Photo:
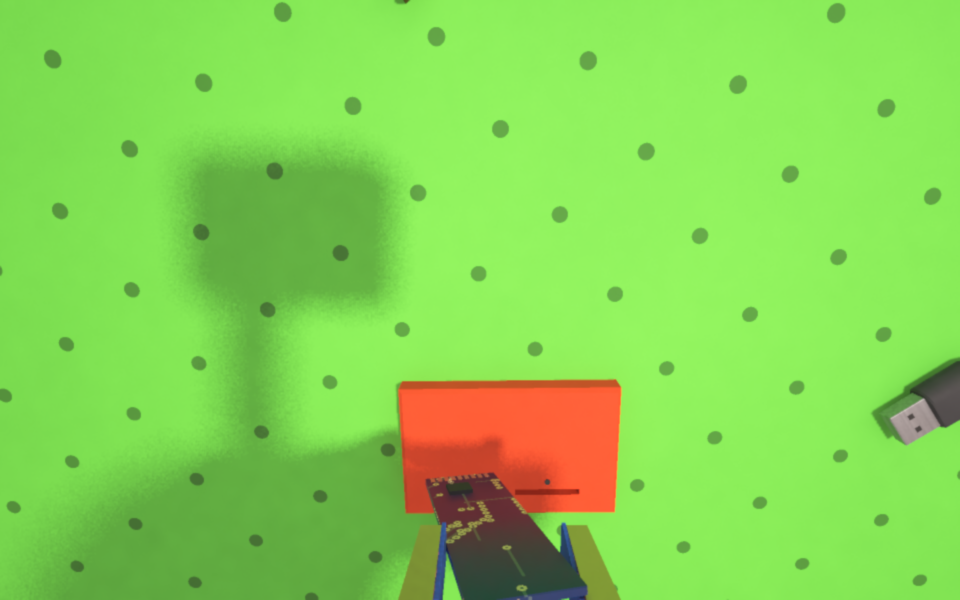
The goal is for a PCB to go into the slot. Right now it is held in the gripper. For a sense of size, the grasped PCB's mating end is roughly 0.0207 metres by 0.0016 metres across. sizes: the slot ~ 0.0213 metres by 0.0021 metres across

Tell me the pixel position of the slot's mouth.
(547,492)
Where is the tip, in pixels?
(459,478)
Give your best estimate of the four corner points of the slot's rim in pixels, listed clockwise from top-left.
(515,489), (579,489), (579,494), (515,495)
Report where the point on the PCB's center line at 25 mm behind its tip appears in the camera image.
(476,507)
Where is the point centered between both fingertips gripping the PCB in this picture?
(503,539)
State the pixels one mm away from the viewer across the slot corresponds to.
2.7
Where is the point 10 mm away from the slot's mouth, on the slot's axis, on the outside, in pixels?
(551,511)
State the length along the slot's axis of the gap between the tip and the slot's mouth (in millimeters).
13 mm
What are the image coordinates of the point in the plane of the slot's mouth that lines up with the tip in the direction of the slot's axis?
(462,455)
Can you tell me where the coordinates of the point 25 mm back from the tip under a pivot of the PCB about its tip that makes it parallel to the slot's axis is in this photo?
(454,536)
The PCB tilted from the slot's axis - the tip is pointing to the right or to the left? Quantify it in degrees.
left, 14°
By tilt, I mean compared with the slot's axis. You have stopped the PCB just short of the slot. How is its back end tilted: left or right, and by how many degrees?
Right, 14°
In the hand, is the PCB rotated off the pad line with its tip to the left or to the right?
left
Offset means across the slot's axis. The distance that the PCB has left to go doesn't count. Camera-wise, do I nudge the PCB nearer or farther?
farther
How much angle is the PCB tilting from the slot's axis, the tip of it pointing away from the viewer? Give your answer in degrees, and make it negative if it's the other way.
16
